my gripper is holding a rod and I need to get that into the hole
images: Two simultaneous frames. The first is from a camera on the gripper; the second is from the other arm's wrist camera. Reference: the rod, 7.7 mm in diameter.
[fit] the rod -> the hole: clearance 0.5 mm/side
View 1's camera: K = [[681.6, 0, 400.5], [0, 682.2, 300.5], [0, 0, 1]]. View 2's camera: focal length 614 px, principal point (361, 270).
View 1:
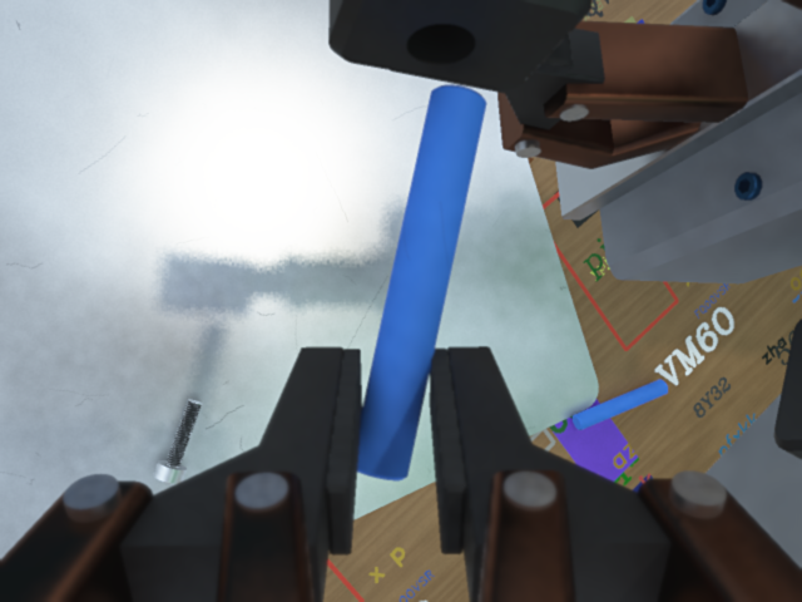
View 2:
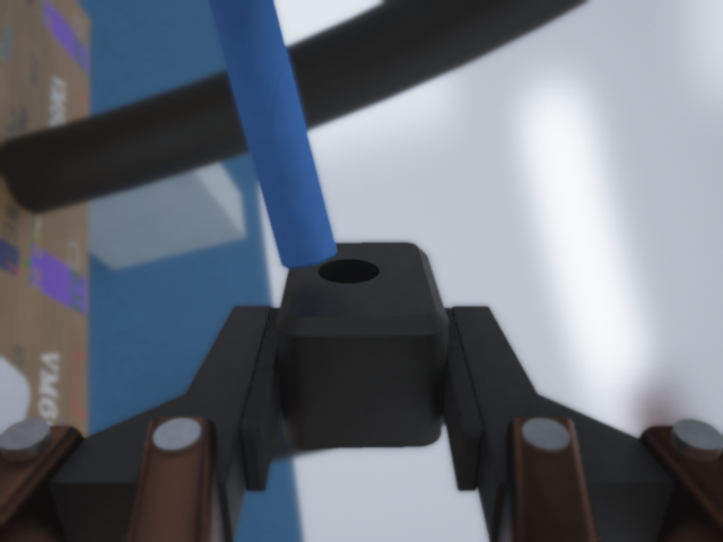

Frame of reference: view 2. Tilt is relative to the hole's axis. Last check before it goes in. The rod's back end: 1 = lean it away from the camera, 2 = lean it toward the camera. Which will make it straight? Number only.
2
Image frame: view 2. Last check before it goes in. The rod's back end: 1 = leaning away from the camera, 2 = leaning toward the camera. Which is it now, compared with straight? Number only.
1
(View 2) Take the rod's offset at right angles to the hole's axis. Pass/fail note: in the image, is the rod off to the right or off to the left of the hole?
Off to the left
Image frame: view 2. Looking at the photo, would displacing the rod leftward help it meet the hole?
No
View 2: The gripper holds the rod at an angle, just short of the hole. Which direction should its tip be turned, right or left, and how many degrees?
Left, 13 degrees
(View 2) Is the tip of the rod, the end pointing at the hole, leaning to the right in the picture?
Yes
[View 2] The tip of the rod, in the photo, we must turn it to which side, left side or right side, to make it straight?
left
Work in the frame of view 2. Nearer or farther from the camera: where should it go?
farther
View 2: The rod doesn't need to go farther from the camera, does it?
Yes, it does.
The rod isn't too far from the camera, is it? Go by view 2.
No, it isn't.
